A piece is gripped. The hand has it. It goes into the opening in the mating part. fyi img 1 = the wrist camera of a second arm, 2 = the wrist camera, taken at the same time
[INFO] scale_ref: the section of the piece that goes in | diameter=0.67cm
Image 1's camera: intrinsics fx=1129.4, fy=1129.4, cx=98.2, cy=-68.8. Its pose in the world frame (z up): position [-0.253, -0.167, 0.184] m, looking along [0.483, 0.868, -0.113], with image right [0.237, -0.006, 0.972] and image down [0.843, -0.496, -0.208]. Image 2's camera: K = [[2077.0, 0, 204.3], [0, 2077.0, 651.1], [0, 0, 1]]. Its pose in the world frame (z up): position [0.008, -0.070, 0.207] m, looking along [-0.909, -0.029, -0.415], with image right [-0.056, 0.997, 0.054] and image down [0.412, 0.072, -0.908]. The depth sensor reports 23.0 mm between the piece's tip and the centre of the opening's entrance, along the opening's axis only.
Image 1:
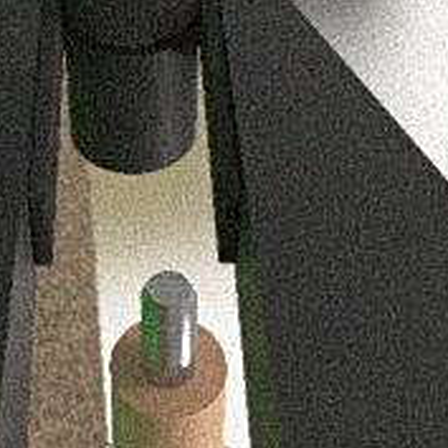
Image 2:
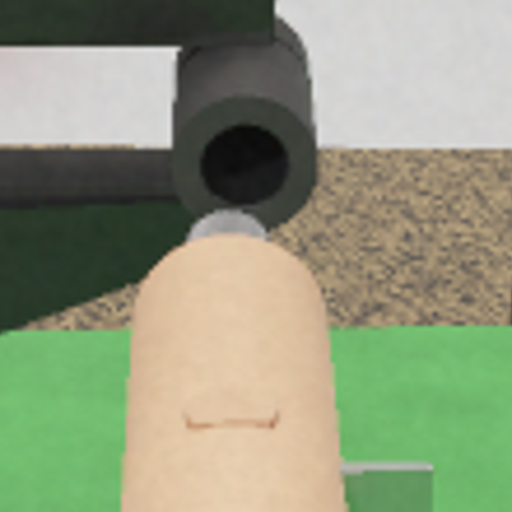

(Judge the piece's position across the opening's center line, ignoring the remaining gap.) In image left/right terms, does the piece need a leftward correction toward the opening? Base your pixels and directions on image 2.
No
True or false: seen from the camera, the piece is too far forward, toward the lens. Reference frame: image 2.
True
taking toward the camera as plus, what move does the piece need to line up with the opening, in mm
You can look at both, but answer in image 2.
-4 mm
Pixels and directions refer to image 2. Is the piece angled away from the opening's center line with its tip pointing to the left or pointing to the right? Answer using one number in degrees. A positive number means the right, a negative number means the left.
0
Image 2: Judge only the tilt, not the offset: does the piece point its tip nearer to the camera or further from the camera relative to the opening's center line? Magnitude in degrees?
0°
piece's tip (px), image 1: [168, 287]
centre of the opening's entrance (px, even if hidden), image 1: [133, 128]
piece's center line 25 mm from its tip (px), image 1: [167, 418]
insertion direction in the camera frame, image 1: [-0.03, -0.83, -0.55]
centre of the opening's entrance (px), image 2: [244, 167]
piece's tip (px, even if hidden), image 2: [228, 240]
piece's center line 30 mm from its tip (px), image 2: [231, 435]
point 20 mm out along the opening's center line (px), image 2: [247, 267]
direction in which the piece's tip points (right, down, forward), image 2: [0.00, -0.60, 0.80]
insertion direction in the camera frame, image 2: [0.00, -0.60, 0.80]
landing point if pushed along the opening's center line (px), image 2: [226, 125]
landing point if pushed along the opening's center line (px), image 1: [170, 139]
